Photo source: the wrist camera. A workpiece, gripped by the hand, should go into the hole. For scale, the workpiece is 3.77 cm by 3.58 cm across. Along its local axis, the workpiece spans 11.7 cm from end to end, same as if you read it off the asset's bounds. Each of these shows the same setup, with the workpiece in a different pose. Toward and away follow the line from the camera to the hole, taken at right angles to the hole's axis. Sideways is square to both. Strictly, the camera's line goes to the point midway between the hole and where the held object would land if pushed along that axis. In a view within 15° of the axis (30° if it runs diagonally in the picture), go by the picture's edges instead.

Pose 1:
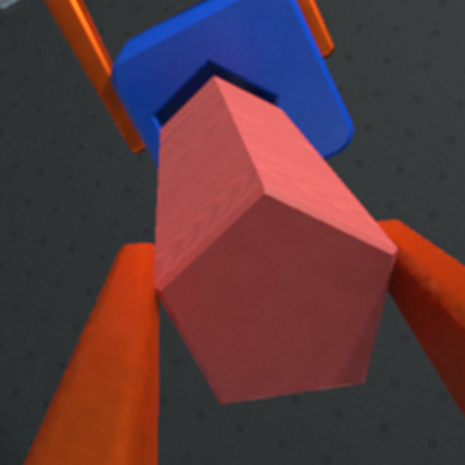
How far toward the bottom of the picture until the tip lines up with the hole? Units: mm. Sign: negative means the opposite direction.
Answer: +0.5
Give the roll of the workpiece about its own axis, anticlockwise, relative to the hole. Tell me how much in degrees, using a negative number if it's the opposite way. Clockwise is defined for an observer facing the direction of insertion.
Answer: 0
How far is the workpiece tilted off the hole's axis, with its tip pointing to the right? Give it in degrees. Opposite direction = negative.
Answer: 0
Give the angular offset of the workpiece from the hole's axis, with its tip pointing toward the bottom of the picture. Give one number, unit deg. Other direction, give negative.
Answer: 0
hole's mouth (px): (218, 126)

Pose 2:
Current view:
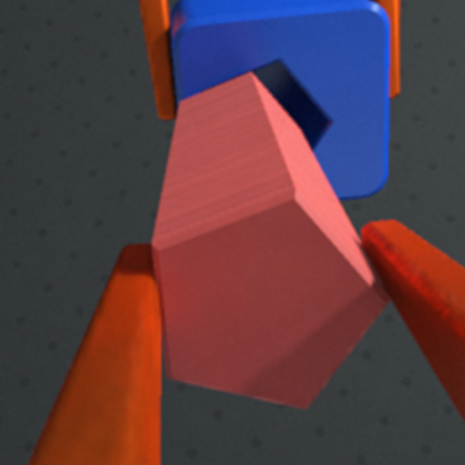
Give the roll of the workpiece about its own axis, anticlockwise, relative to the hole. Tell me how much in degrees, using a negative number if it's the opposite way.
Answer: 0
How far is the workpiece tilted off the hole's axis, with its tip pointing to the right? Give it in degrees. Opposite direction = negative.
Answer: +2
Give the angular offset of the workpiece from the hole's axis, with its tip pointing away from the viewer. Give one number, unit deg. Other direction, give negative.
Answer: +5
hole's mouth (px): (261, 128)

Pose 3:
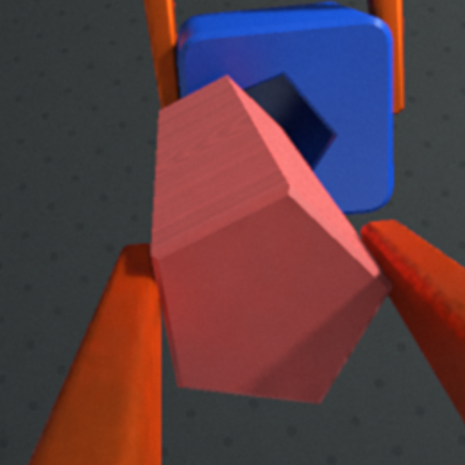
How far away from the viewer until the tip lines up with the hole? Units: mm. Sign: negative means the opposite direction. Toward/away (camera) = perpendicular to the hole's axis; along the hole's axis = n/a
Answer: +7.7
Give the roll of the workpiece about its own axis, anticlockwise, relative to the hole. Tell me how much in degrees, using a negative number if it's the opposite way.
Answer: +5
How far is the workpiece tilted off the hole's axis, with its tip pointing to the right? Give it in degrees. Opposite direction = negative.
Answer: -1
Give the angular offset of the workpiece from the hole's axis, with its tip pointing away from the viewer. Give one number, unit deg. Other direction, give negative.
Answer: +2
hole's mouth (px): (265, 141)

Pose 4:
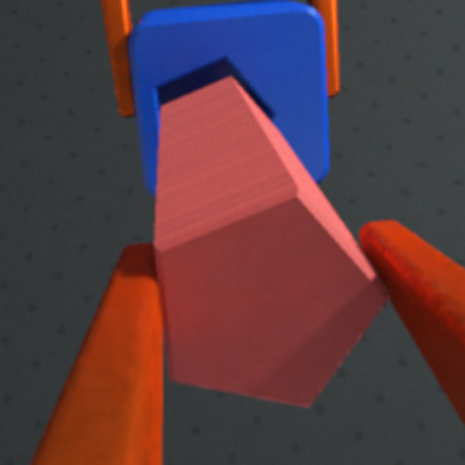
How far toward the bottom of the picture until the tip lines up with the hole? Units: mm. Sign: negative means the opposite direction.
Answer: 0.0
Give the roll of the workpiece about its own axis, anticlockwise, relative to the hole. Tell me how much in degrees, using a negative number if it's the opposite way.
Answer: 0
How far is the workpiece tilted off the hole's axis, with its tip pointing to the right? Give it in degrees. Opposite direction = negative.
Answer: 0
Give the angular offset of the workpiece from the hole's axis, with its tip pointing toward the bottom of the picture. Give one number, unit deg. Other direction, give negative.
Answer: 0
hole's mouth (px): (210, 120)

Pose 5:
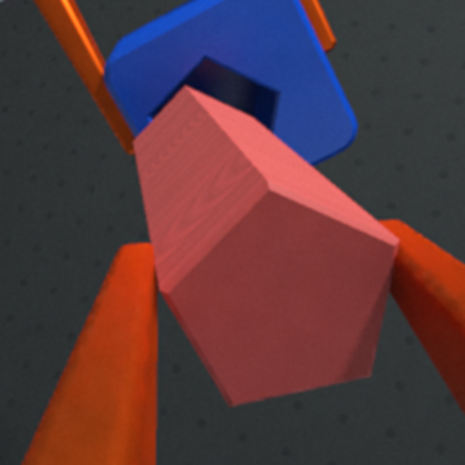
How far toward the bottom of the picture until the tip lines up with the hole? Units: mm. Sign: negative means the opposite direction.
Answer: -4.9
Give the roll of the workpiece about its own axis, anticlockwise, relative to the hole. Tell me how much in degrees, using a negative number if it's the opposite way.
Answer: 0
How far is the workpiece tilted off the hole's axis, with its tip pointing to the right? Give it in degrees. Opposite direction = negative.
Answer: -4
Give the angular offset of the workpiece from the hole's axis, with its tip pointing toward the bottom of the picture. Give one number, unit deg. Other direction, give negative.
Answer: +2
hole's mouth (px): (217, 125)

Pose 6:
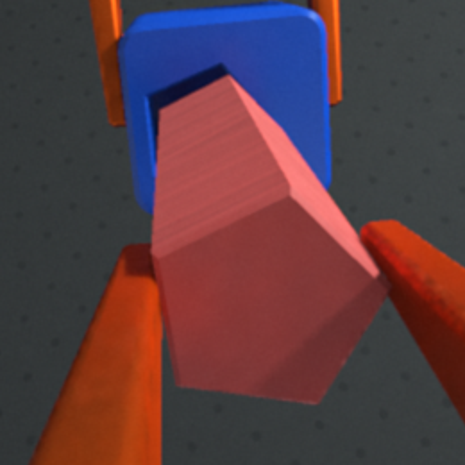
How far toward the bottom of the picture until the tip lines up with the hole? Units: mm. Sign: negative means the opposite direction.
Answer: +0.5
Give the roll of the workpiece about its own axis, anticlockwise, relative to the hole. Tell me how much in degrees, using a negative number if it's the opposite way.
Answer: +4
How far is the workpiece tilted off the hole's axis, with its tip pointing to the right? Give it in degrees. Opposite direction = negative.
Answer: 0
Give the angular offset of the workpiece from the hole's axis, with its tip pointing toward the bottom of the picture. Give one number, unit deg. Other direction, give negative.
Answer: 0
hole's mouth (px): (205, 131)

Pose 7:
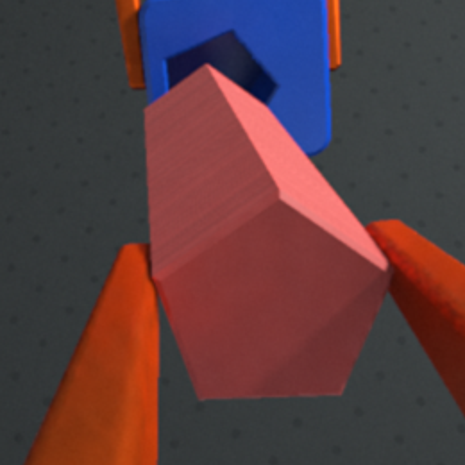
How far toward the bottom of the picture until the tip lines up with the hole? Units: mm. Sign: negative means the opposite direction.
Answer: -4.6
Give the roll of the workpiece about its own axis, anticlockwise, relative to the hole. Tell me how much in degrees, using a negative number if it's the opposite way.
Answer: +13
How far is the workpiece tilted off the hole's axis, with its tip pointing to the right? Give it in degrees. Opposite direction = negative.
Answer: -2
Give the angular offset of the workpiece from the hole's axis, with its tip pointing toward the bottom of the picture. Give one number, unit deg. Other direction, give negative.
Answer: -2
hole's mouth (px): (217, 91)

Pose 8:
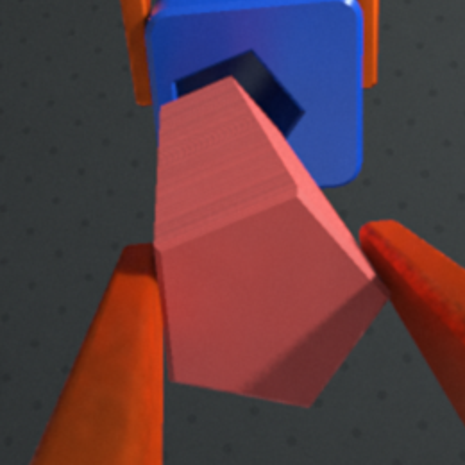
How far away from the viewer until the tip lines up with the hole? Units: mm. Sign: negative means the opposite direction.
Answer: -3.1
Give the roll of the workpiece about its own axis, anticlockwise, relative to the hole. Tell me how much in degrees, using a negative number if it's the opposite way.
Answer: 0
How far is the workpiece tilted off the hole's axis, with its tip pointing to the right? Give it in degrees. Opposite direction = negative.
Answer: -4
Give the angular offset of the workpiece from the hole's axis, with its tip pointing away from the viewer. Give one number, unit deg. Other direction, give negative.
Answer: +8
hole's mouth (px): (233, 117)
